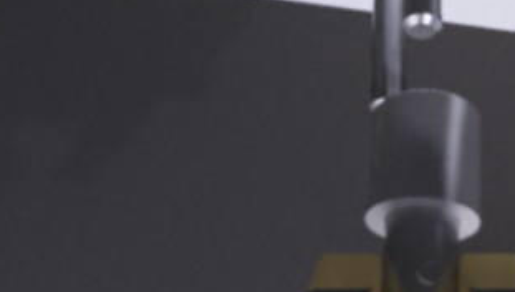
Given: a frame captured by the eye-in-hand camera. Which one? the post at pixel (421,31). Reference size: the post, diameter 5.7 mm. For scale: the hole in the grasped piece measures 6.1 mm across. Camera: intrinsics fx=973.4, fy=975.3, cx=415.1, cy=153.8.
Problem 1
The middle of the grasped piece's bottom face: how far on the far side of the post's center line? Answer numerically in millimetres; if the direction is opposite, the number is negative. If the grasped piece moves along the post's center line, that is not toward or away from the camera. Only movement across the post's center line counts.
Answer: 8.7
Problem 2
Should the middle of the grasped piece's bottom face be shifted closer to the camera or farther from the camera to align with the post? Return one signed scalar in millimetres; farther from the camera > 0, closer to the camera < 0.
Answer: -8.7
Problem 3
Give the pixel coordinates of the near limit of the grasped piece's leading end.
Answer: (426, 88)
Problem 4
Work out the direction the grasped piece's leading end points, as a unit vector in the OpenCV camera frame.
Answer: [0.04, -0.88, 0.47]
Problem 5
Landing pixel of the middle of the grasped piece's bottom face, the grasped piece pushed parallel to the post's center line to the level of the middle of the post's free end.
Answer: (426, 64)
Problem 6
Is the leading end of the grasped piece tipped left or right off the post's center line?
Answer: Right
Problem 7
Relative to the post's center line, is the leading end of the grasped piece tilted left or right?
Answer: Right
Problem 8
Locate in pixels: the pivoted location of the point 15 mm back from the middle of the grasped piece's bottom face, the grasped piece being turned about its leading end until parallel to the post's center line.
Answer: (427, 212)
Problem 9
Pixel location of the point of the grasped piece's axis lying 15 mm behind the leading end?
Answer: (422, 211)
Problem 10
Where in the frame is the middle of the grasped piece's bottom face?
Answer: (426, 117)
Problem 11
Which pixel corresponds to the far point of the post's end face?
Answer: (421, 38)
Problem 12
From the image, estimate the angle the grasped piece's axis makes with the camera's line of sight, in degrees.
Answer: 60
